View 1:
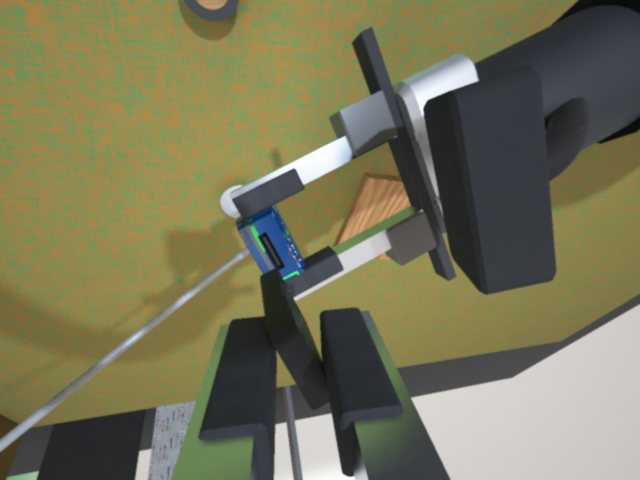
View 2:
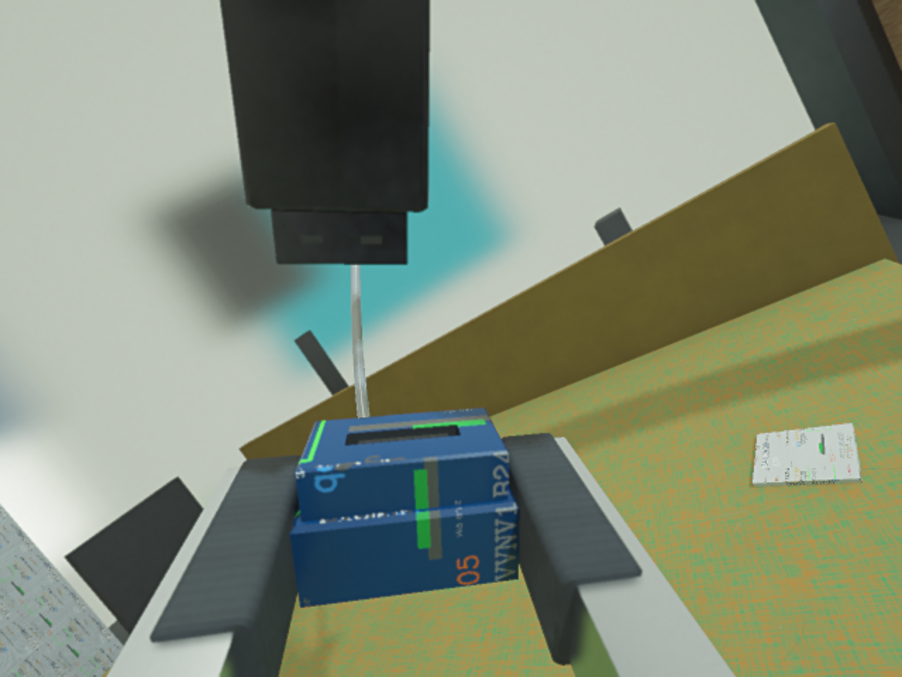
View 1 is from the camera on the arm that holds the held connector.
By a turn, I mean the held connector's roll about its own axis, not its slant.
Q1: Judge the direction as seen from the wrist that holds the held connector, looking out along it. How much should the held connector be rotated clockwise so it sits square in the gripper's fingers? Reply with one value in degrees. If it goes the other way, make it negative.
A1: 22
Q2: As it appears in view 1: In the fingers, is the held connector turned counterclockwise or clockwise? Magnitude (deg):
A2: 22° counterclockwise
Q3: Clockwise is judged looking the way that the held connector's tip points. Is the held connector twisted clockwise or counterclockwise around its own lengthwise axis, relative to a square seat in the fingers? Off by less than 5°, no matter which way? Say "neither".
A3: counterclockwise
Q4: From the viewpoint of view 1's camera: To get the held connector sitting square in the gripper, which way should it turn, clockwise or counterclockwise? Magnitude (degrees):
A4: 22° clockwise
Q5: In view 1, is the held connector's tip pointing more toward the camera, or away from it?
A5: away
